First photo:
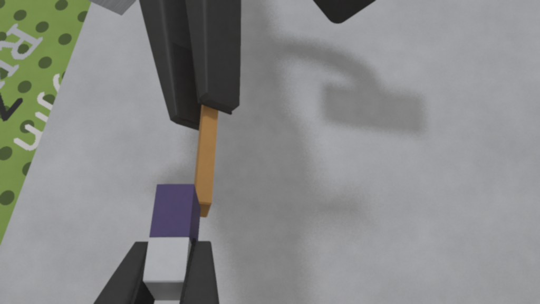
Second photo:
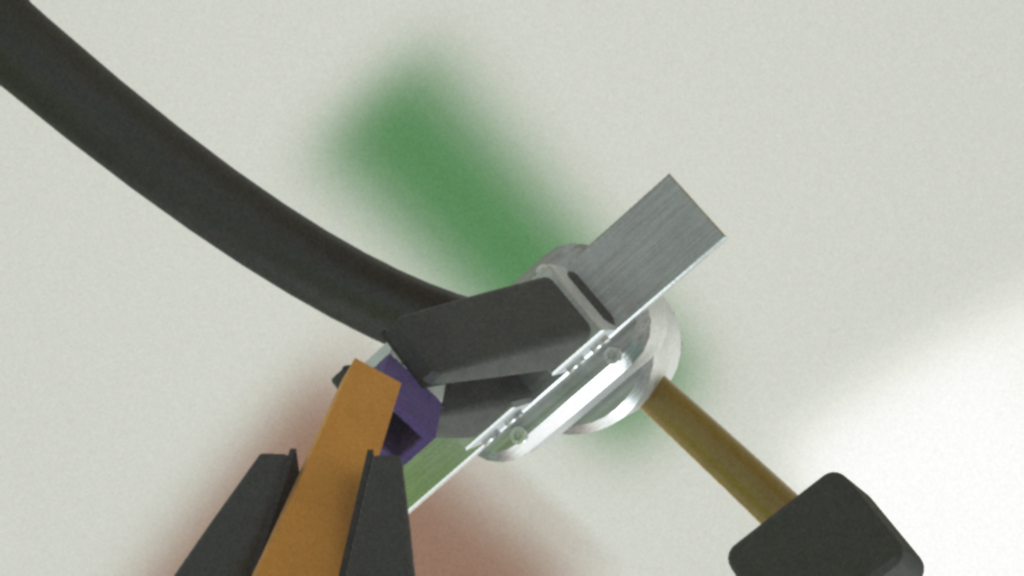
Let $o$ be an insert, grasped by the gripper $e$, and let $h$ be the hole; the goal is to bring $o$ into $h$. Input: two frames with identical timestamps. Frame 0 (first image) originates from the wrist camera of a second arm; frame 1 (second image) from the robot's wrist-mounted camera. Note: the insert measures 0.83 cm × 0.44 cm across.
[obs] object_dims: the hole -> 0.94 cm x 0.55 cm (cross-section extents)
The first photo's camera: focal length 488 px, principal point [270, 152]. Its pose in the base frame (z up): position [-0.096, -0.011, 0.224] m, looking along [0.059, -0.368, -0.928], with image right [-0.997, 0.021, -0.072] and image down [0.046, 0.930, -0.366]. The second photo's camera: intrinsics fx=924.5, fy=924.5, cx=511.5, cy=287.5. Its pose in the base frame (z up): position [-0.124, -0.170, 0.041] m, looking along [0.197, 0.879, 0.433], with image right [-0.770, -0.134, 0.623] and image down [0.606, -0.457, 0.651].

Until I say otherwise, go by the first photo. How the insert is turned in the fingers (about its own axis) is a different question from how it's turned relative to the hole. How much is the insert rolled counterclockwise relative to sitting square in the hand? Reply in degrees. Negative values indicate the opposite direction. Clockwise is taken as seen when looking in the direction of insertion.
-31

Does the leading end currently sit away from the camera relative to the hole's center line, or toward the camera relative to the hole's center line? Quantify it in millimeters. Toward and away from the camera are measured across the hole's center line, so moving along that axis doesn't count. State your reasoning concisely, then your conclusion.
The first photo: leading end at [201, 210], hole at [179, 197]
The second photo: leading end at [372, 380], hole at [387, 429]
Let g be the gap along the axis, d the offset away from the first photo's camera, and s the offset to the right in the first photo
s ≈ 5.7 mm
In the first photo it looks -3.0 mm out along the axis: 0.88 g - 0.48 d + 0.01 s = -3.0
In the second photo it looks -4.6 mm across the axis (right is positive): -0.95 d + 0.31 s = -4.6
Solving: g = 0.2 mm, d = 6.7 mm
So: 6.7 mm away

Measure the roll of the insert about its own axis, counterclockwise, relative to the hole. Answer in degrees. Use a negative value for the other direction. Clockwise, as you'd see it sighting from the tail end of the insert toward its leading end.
+15
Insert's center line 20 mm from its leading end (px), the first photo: [206, 148]
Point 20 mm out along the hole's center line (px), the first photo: [187, 132]
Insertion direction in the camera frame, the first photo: [0.00, 0.83, -0.56]
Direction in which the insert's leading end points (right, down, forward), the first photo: [0.00, 0.83, -0.56]
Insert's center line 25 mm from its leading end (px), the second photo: [343, 455]
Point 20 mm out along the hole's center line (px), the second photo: [368, 492]
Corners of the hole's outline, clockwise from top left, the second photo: [354, 420], [378, 398], [420, 437], [396, 458]
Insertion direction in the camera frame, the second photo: [0.01, -0.30, 0.95]
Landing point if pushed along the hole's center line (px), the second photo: [372, 380]
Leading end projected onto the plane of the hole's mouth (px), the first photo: [200, 211]

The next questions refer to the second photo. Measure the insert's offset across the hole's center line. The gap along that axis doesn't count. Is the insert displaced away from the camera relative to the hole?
No

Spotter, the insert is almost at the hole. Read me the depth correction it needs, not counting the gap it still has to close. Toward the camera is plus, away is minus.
-7.3 mm

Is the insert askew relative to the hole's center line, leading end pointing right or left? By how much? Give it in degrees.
0°
